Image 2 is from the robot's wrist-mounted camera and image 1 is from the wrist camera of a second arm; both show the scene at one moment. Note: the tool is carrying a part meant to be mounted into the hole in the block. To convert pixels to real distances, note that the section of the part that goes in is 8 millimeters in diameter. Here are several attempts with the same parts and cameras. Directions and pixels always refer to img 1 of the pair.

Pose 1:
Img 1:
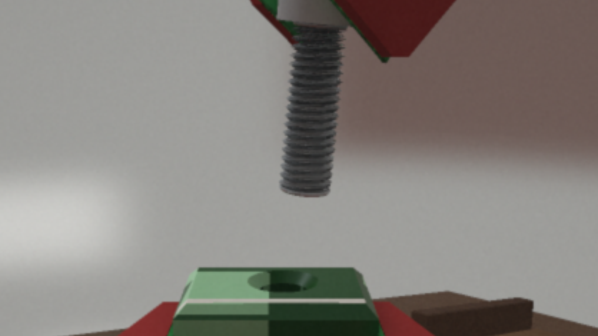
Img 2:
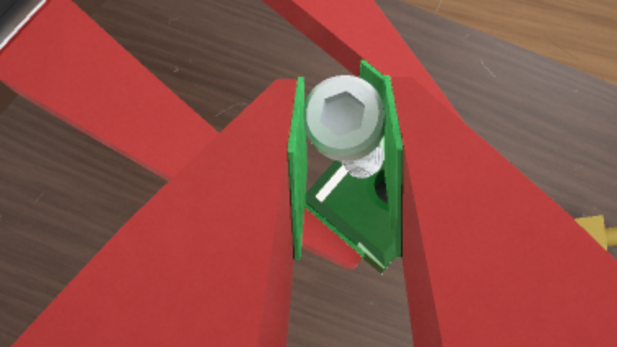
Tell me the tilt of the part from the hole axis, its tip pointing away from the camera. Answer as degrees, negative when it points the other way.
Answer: 5

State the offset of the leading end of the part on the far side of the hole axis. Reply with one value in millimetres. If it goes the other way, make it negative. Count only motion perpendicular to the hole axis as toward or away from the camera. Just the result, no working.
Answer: -6
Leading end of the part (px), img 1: (304, 190)
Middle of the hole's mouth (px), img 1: (283, 280)

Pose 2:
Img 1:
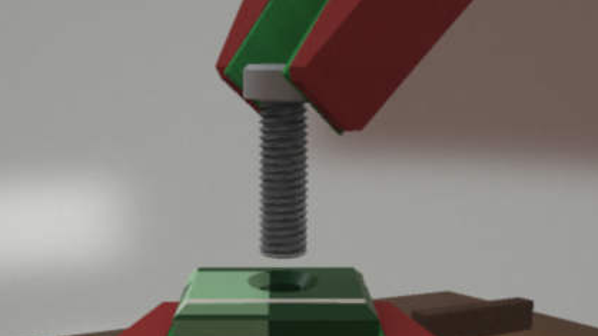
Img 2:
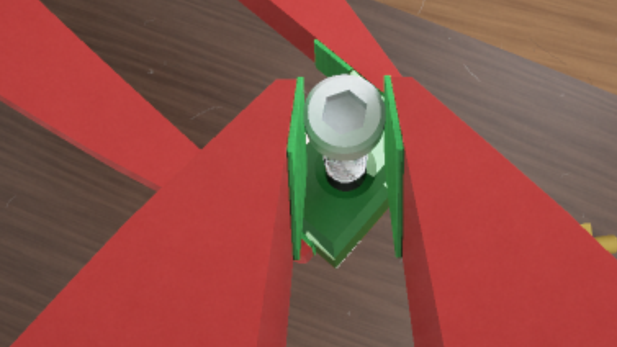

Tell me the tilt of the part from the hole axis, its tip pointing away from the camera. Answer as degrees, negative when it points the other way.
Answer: 0

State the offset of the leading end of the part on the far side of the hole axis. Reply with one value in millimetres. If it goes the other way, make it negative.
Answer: 0
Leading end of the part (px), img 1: (283, 252)
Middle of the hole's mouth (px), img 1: (283, 280)

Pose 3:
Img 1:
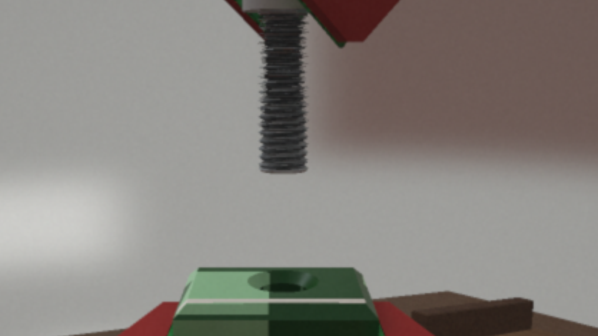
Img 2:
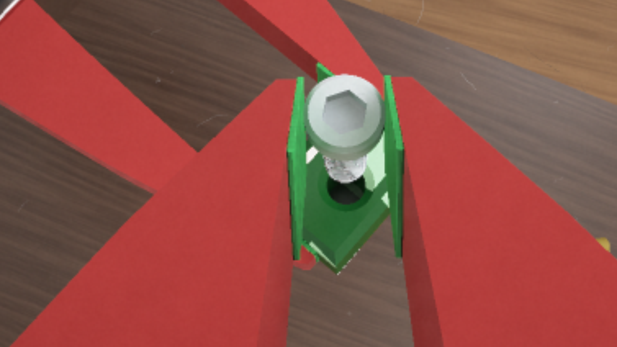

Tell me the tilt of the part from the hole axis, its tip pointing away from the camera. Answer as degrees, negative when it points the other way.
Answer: 0

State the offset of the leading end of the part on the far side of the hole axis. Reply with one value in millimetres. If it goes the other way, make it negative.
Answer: 0
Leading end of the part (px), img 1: (283, 170)
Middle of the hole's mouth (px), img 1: (283, 280)
